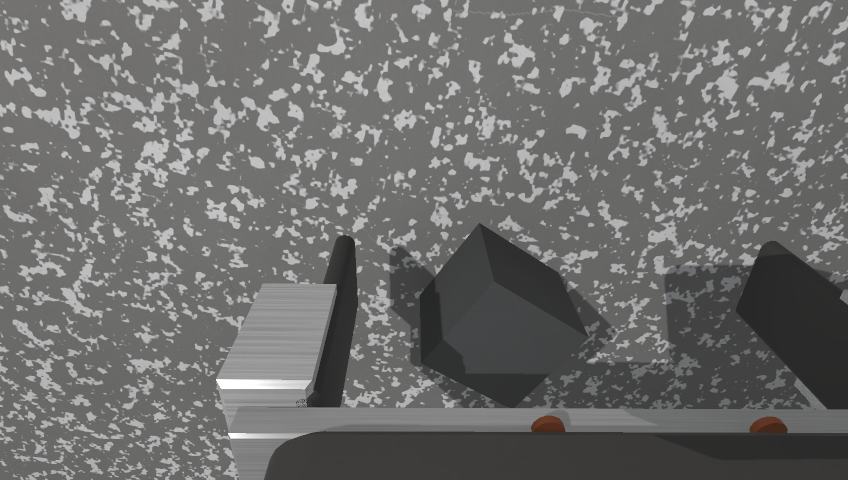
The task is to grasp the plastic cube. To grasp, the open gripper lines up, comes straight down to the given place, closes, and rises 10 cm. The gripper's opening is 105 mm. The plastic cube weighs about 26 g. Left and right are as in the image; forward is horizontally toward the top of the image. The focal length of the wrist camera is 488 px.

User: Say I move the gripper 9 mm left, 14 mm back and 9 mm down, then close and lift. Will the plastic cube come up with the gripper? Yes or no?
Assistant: Yes

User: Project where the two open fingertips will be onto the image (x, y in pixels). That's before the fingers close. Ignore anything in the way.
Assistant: (332, 294) and (682, 298)

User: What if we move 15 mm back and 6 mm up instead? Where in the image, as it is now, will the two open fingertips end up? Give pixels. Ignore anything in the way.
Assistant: (357, 329) and (739, 332)

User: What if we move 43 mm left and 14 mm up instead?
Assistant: (173, 303) and (606, 307)

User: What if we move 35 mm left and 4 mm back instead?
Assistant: (227, 287) and (613, 291)
